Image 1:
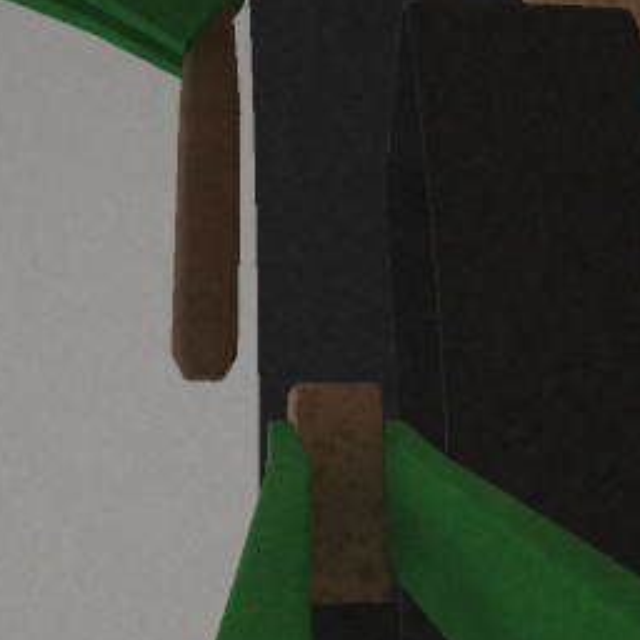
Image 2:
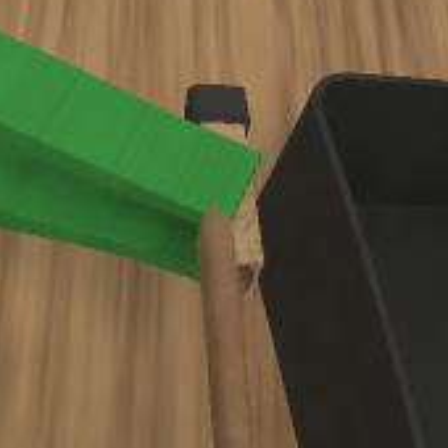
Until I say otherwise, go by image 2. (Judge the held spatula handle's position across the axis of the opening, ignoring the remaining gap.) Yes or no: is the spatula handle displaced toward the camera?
Yes

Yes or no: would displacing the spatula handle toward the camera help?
No

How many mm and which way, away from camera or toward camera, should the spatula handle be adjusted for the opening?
23 mm away from the camera.

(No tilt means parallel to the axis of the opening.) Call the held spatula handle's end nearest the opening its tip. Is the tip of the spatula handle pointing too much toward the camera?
Yes

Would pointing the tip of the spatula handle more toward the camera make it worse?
Yes

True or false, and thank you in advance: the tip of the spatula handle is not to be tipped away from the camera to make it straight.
False

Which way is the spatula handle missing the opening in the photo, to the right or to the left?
It's missing it to the left.

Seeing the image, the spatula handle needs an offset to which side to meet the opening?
The right
